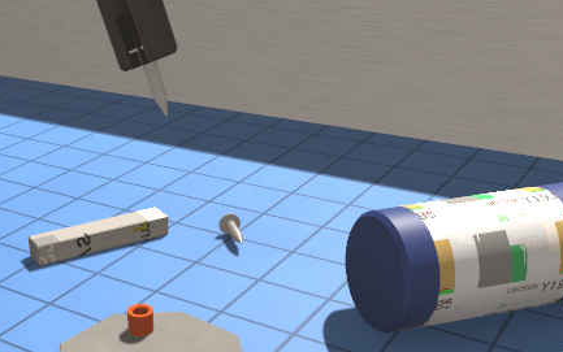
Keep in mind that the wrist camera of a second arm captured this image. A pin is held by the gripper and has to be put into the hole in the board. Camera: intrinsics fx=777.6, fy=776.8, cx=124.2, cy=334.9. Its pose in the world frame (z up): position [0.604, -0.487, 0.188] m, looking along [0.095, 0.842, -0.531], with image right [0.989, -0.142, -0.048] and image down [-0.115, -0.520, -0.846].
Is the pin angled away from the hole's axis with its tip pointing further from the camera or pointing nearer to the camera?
Nearer

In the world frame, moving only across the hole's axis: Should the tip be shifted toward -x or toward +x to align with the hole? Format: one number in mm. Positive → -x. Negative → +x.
+12.6

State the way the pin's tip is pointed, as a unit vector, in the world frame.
[0.27, -0.24, -0.93]

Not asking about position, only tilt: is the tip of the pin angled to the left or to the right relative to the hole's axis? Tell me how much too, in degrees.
Right, 17.5°

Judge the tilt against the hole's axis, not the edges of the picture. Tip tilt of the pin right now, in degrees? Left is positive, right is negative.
-17.5°

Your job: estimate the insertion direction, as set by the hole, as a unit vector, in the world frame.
[0.00, 0.00, -1.00]

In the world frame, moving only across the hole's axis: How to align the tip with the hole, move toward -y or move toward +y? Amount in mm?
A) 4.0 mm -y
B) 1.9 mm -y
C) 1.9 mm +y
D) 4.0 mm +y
D

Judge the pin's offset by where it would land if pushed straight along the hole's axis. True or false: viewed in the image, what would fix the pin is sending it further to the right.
False

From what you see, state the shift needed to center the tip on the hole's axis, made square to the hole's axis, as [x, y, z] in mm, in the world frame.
[-12.6, 4.0, 0.0]
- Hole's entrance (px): (140,310)
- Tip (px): (166,115)
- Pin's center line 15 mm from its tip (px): (153,76)
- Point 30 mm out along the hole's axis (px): (137,247)
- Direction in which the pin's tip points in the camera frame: [0.34, 0.89, 0.31]
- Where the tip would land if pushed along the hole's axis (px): (170,311)
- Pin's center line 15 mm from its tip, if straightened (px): (165,74)
